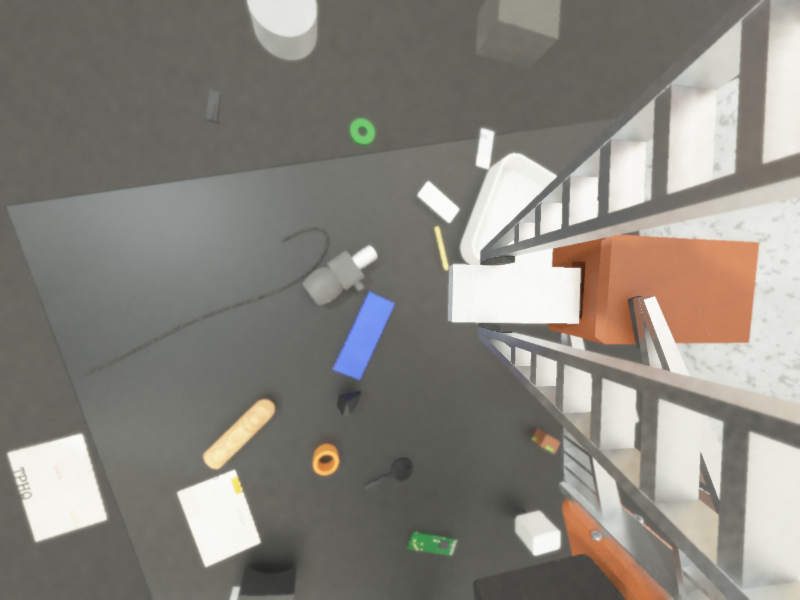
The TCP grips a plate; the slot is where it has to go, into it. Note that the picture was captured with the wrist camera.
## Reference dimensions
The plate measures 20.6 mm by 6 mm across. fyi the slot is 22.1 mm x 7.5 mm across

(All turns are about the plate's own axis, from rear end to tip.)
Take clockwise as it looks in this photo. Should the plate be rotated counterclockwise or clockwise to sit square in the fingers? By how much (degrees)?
0 degrees
